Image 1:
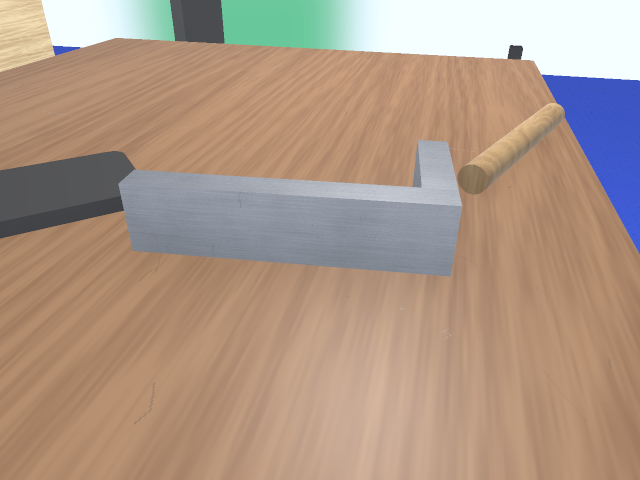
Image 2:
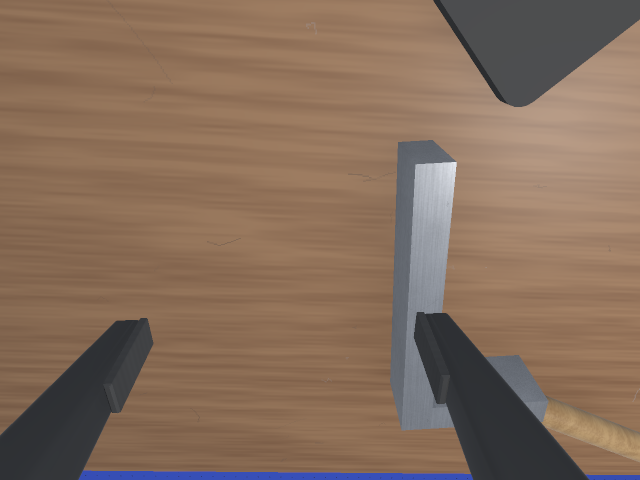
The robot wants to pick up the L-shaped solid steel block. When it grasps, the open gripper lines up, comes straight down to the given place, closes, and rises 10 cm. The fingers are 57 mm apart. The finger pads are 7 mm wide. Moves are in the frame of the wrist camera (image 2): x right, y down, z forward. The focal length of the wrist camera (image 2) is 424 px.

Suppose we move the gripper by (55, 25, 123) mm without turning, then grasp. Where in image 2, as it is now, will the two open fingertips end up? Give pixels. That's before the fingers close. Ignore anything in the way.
(357, 328) and (468, 325)

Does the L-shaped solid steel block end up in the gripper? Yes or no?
Yes

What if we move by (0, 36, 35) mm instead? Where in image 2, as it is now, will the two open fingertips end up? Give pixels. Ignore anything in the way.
(198, 424) and (388, 419)

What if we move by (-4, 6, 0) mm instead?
(133, 357) and (397, 350)

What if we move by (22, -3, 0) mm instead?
(254, 316) and (516, 310)

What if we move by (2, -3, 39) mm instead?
(208, 292) and (393, 288)

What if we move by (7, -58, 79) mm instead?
(247, 144) and (389, 142)

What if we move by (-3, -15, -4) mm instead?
(127, 259) and (405, 254)

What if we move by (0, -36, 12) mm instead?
(172, 170) and (404, 166)
